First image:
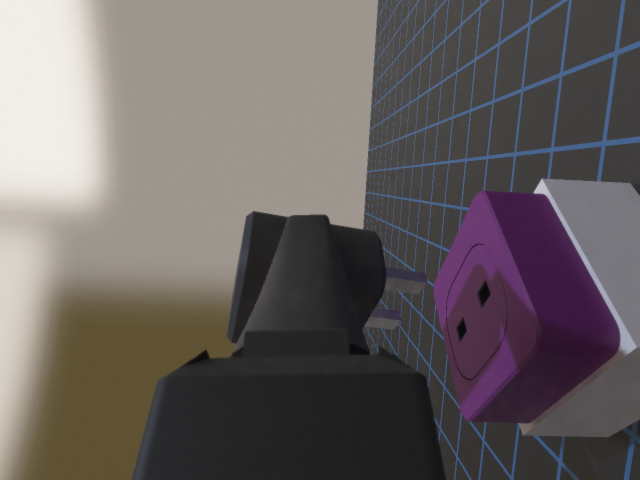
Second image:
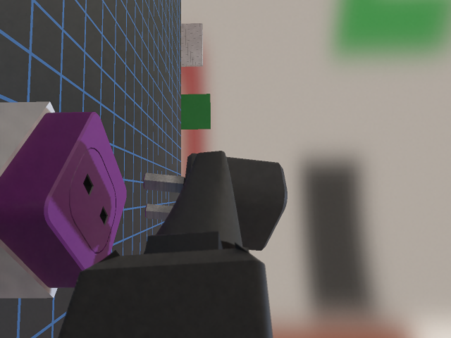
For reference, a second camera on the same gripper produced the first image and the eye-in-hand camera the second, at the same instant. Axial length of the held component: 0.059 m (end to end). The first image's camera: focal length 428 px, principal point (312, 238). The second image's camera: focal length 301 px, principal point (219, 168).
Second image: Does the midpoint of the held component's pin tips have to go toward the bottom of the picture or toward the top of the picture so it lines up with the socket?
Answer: Down
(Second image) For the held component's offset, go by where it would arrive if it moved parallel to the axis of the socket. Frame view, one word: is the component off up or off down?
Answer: up
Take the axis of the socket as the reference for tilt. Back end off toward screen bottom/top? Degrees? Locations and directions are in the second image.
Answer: Toward screen bottom, 6°
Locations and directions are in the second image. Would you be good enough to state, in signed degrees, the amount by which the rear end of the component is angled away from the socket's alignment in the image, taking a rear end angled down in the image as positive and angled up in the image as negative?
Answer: +6°
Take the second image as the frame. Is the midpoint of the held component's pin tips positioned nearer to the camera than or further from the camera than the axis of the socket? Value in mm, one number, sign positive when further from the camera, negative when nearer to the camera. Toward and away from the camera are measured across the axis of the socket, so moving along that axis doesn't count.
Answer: 2.0
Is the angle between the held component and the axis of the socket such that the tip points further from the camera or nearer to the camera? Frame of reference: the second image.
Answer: Nearer
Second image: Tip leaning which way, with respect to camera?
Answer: Toward the camera.
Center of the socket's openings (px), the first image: (471, 312)
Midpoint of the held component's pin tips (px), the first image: (409, 303)
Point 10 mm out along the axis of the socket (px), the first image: (442, 311)
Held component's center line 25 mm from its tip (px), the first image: (339, 293)
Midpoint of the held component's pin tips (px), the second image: (144, 196)
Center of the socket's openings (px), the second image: (96, 201)
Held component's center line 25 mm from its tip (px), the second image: (199, 202)
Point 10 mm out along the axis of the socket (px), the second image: (119, 201)
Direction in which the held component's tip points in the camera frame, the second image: [-0.99, -0.11, -0.10]
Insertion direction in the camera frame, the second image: [-1.00, 0.01, 0.02]
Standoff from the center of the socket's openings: 21.0 mm
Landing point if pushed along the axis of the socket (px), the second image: (98, 197)
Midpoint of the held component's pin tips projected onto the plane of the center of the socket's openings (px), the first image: (470, 305)
